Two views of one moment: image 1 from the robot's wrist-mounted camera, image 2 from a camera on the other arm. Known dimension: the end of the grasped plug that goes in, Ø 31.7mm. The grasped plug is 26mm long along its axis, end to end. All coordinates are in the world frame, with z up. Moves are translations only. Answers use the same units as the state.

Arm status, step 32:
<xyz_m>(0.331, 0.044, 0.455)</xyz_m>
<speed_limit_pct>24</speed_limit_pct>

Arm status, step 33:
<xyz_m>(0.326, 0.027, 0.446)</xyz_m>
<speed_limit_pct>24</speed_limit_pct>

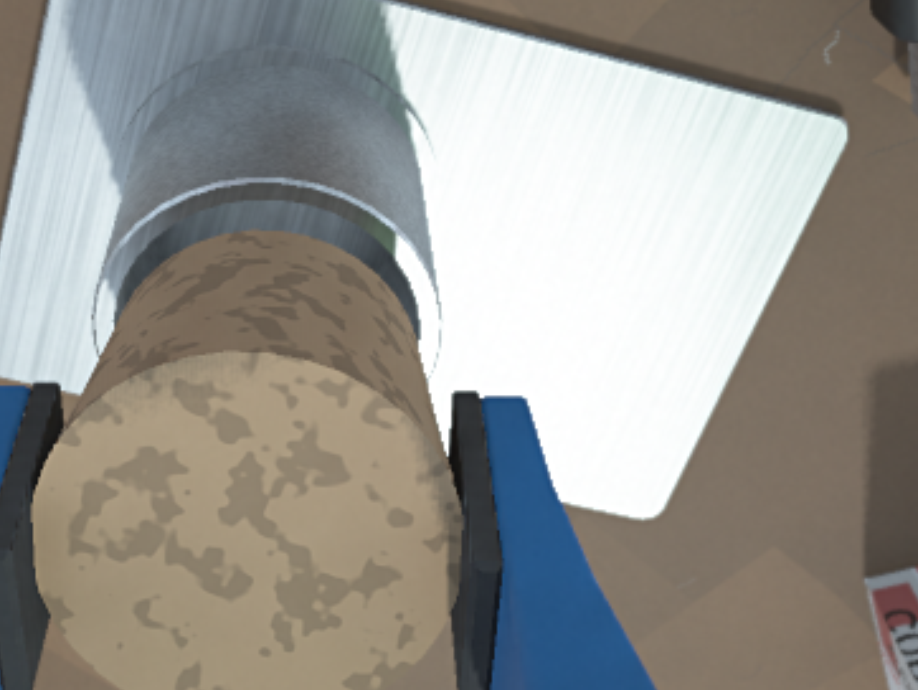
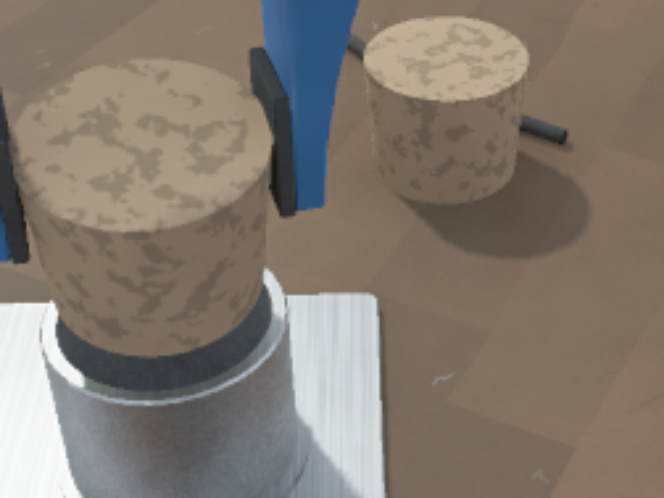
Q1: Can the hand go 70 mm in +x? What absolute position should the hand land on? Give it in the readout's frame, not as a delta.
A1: (0.396, 0.027, 0.446)

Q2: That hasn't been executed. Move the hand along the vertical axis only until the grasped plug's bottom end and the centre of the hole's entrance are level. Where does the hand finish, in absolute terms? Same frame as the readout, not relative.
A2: (0.326, 0.027, 0.436)
